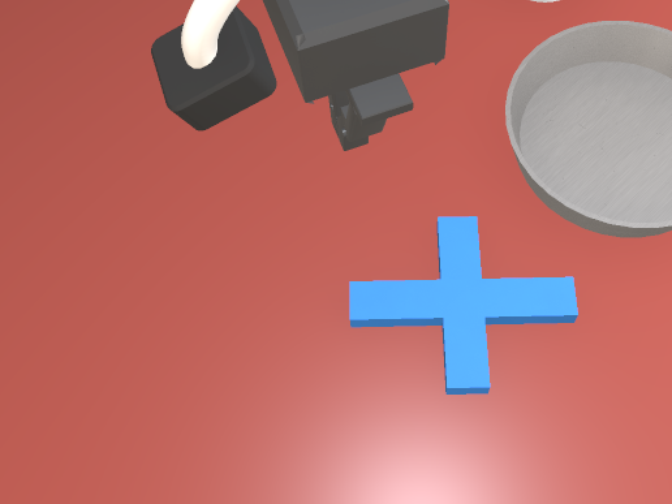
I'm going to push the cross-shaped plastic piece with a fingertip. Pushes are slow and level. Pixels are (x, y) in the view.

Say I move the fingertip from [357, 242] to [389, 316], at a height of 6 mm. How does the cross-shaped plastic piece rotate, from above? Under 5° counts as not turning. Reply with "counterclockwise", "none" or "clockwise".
counterclockwise
